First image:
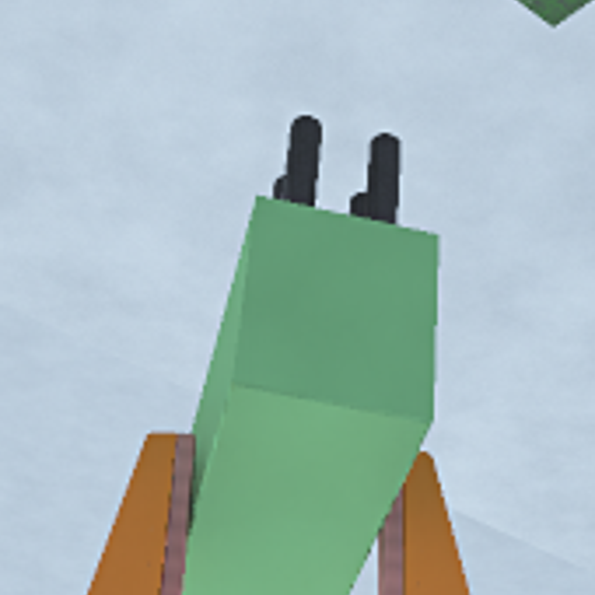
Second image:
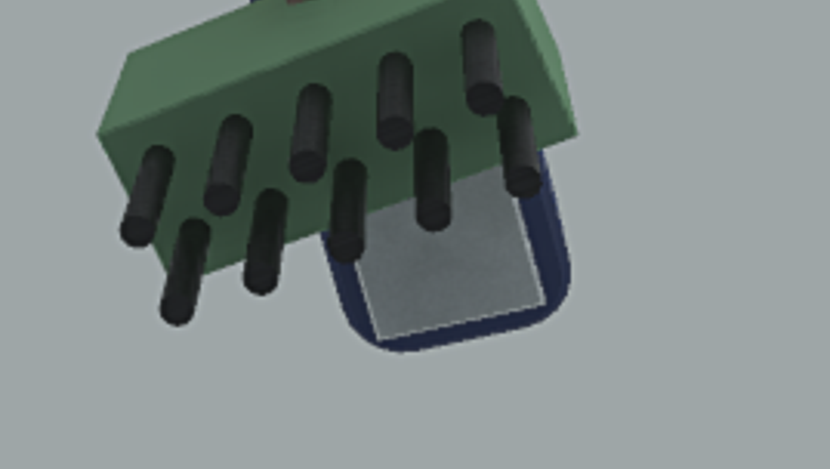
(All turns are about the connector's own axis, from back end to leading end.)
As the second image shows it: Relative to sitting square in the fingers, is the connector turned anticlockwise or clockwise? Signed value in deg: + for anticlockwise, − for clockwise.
8

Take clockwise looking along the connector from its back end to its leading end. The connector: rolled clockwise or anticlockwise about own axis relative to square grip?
Clockwise

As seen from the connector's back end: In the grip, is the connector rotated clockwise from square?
Yes

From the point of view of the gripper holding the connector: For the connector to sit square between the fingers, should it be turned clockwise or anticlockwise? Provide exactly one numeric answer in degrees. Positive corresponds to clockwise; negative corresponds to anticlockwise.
-8
